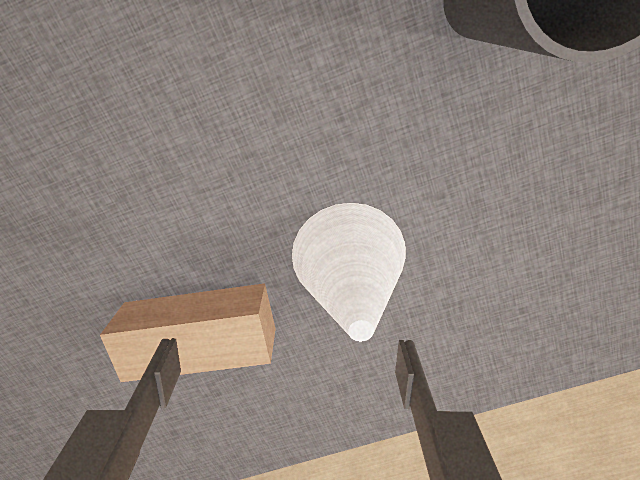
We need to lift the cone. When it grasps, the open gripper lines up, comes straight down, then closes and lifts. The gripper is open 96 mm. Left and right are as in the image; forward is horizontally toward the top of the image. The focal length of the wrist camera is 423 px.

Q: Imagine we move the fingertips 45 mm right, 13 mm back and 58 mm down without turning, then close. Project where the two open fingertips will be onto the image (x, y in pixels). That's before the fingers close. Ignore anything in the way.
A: (289, 306) and (455, 307)

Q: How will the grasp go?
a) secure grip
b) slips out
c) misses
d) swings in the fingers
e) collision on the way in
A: a

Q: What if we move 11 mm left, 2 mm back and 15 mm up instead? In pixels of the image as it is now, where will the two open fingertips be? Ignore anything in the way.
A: (142, 382) and (377, 383)

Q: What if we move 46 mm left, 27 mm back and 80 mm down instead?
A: (149, 306) and (300, 307)

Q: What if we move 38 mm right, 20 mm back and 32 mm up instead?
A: (259, 447) and (502, 447)

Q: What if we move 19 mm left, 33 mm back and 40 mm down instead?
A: (174, 354) and (346, 355)
